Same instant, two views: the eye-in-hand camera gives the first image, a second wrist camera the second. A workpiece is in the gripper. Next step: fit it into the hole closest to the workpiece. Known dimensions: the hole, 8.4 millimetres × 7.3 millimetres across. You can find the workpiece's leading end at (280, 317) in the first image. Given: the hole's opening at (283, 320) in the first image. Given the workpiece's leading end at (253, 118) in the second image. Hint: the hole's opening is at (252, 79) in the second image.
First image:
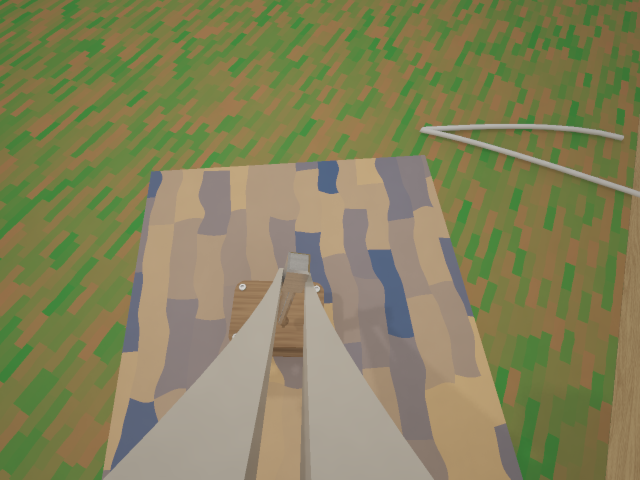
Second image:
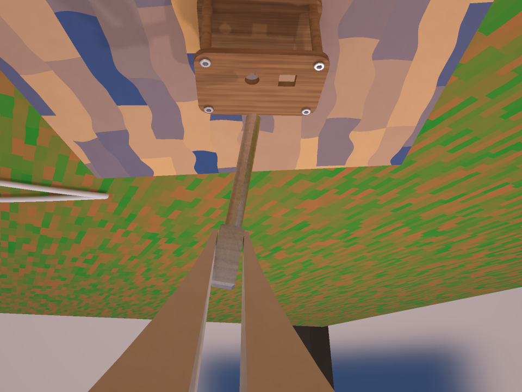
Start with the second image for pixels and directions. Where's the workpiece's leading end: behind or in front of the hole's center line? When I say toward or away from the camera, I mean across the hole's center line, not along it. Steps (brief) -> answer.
The second image: tip at (253, 118), hole at (252, 79)
The first image: tip at (280, 317), hole at (283, 320)
Let g be the gap along the axis, d the offset away from the second image's camera, and s the offset to the right in the second image
s ≈ 0.3 mm
In the second image it looks 17.0 mm out along the axis: 0.76 g + 0.65 d = 17.0
In the first image it looks 2.9 mm out along the axis: 0.26 g + 0.93 d + 0.25 s = 2.9
Solving: g = 26.0 mm, d = -4.2 mm
Answer: In front

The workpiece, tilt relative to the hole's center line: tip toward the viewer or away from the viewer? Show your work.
If it were straight, the workpiece would be seen about 55° from end-on
It's seen about 58° from end-on
Its rear end leans 58 - 55 = 3° away from the viewer, so its tip points toward the viewer
Answer: Toward

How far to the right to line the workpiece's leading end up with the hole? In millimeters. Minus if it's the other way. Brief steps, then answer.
Tip at (253, 118), hole at (252, 79)
Gap along the axis ≈ 25.9 mm
Pushed straight in, it lands at (252, 74)
Its miss has a component of 0.6 px to the right
Scale that way ≈ 2.04 px/mm
Offset = 0.6 / 2.04 = 0.3 mm
Answer: -0.3

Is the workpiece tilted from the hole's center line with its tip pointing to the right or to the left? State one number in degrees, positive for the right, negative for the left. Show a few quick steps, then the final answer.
Tip at (253, 118)
50 mm back along its center line: (234, 220)
If it were straight, that would be at (256, 219)
The difference has a component of 22.4 px to the left
At about 2.43 px/mm, that's 22.4 / 2.43 = 9.2 mm
Its rear end leans asin(9.2 / 50) = 11° that way, so its tip points to the right
Answer: 11
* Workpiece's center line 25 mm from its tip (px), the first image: (285, 303)
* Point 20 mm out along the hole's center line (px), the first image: (281, 313)
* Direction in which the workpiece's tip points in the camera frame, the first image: [-0.20, 0.50, 0.84]
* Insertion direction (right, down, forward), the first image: [-0.02, 0.46, 0.89]
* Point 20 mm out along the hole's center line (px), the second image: (252, 113)
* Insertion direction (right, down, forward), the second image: [-0.03, -0.91, 0.41]
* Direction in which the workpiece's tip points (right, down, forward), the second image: [0.15, -0.91, 0.37]
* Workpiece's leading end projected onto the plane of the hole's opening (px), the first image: (283, 327)
